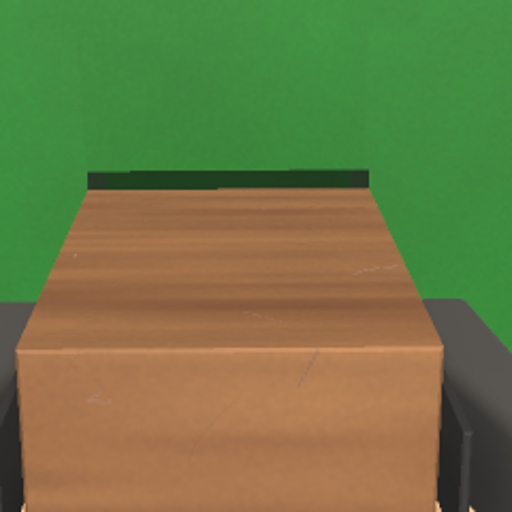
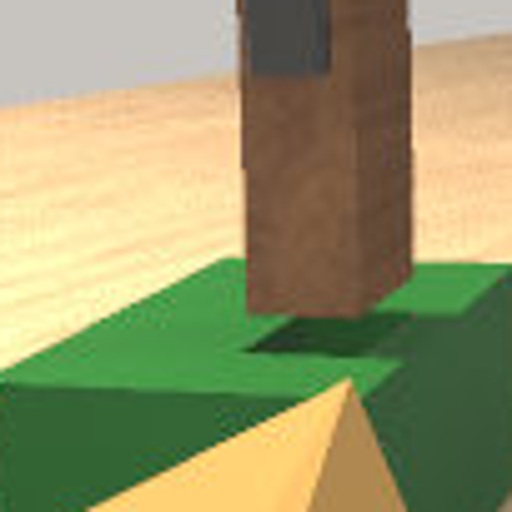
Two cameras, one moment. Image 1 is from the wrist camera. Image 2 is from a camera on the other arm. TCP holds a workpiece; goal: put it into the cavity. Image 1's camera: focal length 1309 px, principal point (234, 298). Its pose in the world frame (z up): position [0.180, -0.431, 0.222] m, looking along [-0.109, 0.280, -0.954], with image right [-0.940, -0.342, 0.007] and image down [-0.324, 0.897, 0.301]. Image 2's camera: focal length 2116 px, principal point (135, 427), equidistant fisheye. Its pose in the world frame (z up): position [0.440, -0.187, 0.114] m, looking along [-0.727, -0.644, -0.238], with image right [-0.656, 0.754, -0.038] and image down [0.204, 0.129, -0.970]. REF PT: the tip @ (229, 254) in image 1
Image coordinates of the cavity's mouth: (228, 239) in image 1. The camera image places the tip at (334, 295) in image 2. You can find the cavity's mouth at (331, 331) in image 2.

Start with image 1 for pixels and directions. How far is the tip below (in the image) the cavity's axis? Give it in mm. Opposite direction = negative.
1
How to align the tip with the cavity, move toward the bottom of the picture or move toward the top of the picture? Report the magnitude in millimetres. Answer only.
up, 1 mm
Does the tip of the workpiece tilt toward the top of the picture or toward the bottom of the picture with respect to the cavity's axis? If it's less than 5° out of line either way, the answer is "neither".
neither
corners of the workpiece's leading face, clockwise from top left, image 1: (88, 189), (368, 187), (365, 317), (93, 319)
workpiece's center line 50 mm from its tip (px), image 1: (229, 390)
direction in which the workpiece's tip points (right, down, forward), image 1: [-0.01, -0.30, 0.95]
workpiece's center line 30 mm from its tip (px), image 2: (330, 114)
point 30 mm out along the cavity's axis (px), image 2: (327, 151)
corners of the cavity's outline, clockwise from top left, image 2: (238, 352), (307, 308), (416, 312), (359, 357)
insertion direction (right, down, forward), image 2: [0.04, 0.97, 0.24]
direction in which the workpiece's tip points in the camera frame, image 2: [0.04, 0.97, 0.24]
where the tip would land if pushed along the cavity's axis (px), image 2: (335, 331)
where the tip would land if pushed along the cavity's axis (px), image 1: (228, 243)
